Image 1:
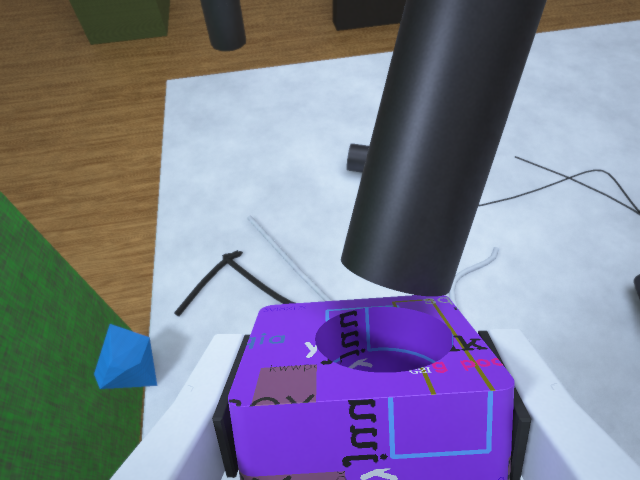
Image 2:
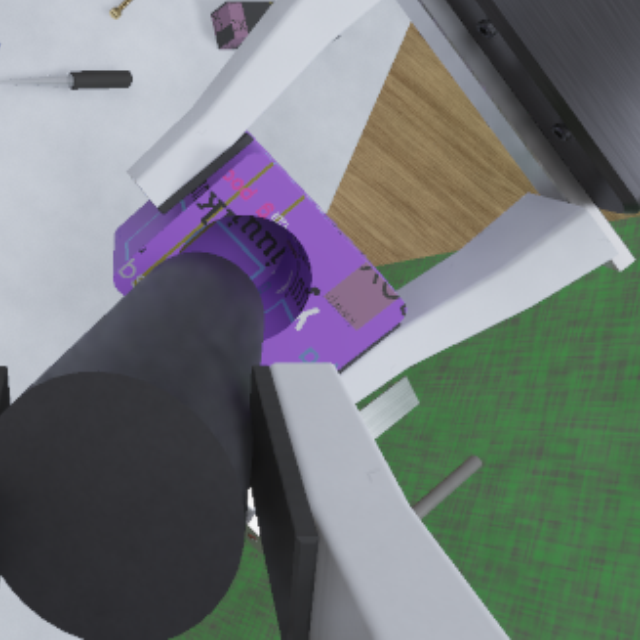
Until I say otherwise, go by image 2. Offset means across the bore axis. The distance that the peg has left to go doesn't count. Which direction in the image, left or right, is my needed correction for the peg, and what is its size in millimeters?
Right, 12.9 mm
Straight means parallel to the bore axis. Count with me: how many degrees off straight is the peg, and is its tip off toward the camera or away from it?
16 degrees, away from the camera.
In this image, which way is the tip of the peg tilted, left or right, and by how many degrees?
Right, 7 degrees
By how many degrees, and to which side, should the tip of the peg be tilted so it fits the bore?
7° to the left
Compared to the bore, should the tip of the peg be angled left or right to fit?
Left.
